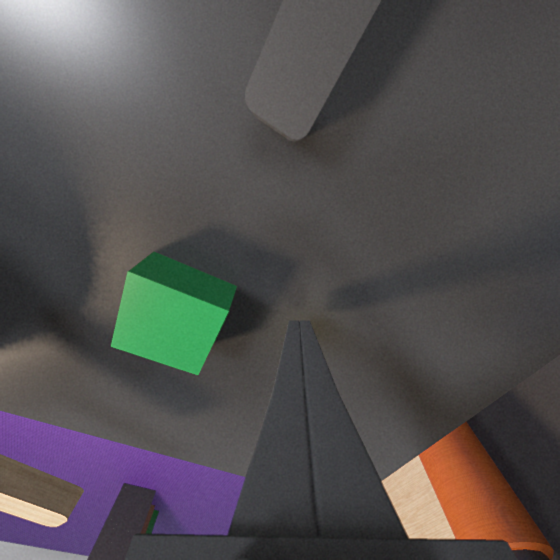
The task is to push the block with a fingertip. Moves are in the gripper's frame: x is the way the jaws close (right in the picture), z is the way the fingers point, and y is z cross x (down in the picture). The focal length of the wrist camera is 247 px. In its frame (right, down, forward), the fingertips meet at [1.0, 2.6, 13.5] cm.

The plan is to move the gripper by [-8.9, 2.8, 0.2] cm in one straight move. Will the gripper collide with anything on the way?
Yes

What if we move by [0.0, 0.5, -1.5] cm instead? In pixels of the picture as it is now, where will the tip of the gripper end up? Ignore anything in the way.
[299, 356]

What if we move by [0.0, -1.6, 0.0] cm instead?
[300, 305]

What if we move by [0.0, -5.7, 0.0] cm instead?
[305, 227]

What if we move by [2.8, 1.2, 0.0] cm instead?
[346, 344]

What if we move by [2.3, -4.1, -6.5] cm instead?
[420, 389]
